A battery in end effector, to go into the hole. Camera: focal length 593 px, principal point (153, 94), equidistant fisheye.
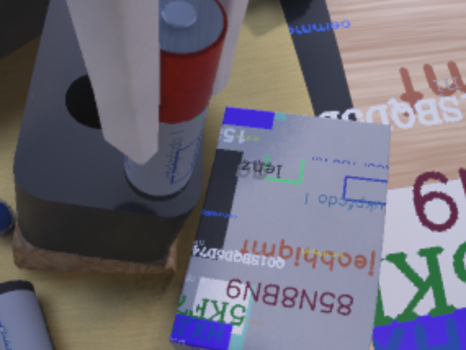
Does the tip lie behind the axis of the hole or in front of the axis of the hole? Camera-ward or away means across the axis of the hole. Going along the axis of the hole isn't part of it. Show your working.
Tip at (157, 171), hole at (98, 100)
Gap along the axis ≈ 9.5 mm
Pushed straight in, it lands at (151, 186)
Its miss has a component of 69.5 px toward the viewer
Scale that way ≈ 2.88 px/mm
Offset = 69.5 / 2.88 = 24.1 mm
Answer: in front

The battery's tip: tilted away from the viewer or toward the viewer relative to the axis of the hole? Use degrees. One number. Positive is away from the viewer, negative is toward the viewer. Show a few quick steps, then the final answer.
If it were straight, the battery would be seen about 29° from end-on
It's seen about 26° from end-on
Its back end leans 29 - 26 = 3° toward the viewer, so its tip points away from the viewer
Answer: 3

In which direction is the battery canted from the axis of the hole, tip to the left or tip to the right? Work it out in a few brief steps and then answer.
Tip at (157, 171)
50 mm back along its center line: (172, 65)
If it were straight, that would be at (200, 62)
The difference has a component of 26.4 px to the left
At about 4.87 px/mm, that's 26.4 / 4.87 = 5.4 mm
Its back end leans asin(5.4 / 50) = 6° that way, so its tip points to the right
Answer: right

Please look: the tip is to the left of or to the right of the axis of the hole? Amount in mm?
22.0 mm right

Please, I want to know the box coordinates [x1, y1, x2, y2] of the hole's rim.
[65, 73, 131, 129]

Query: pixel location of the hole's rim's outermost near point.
(90, 127)

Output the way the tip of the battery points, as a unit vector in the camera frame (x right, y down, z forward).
[-0.06, 0.54, 0.84]

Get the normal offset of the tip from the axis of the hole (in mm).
32.6
